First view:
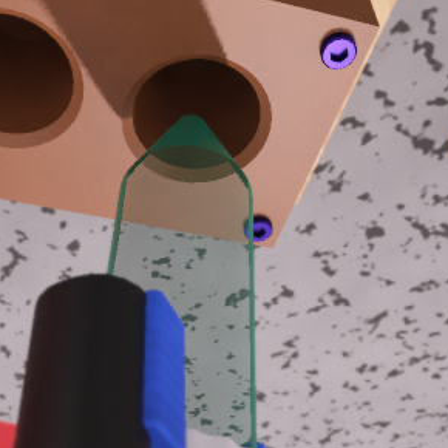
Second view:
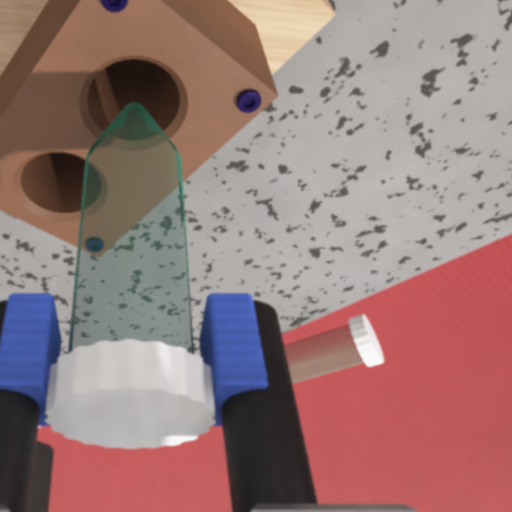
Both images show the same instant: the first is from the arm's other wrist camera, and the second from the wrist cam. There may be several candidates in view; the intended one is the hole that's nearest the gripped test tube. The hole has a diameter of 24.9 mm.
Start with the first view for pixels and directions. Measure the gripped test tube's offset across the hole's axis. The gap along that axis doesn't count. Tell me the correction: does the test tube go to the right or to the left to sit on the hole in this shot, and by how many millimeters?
To the right, 1.1 millimeters

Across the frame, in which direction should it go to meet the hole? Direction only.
right

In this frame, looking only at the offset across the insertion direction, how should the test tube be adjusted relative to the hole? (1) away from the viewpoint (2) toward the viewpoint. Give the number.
2

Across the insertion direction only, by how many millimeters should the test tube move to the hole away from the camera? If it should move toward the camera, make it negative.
-0.6 mm

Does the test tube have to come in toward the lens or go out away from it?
in

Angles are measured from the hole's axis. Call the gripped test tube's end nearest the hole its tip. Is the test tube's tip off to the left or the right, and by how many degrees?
The right, 3.5°

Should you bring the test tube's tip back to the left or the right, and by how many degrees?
The left, 3.5°
